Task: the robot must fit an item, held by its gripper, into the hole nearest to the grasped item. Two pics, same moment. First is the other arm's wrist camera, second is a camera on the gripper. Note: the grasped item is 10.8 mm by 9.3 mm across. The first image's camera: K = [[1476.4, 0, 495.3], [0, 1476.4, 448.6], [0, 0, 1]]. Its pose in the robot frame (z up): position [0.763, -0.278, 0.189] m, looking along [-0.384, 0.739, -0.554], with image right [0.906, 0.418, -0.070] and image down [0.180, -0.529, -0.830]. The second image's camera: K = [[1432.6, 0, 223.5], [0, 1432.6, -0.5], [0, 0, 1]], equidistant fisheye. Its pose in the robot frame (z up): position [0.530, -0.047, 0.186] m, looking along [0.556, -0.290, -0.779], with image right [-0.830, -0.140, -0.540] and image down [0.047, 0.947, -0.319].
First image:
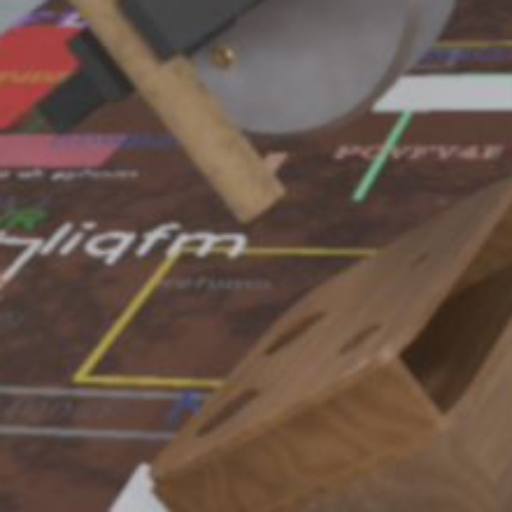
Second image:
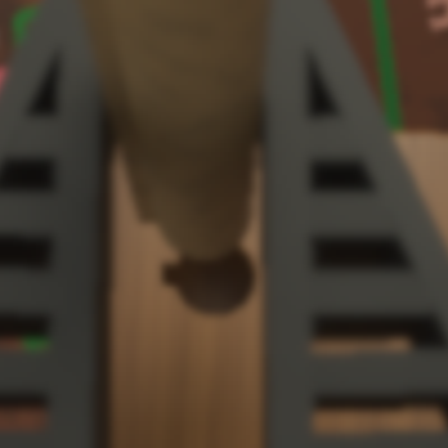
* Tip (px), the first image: (261, 209)
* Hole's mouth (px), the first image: (358, 339)
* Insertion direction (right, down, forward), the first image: [0.57, 0.76, 0.31]
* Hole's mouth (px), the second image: (215, 275)
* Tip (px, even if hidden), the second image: (203, 213)
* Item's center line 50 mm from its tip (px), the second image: (193, 39)
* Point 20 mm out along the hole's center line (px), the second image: (213, 242)
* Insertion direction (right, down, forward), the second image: [0.00, 0.36, 0.93]
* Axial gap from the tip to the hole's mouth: 31.1 mm
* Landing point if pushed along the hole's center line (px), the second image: (207, 270)
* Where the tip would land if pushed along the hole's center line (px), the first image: (360, 338)
